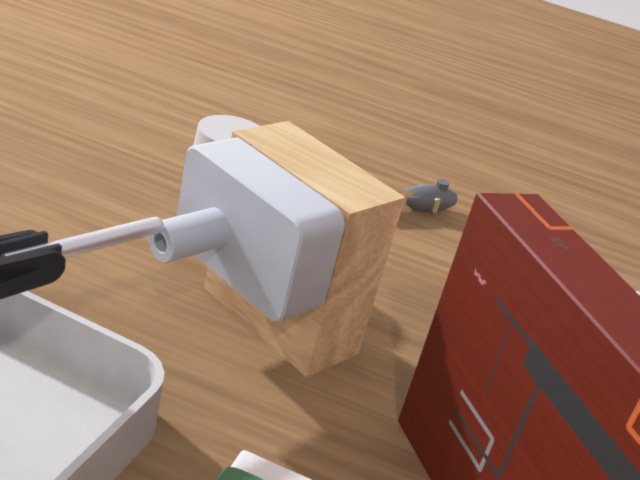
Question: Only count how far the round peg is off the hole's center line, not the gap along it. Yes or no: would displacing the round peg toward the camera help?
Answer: No
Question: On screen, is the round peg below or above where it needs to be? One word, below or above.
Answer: above
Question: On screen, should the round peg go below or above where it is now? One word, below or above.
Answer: below
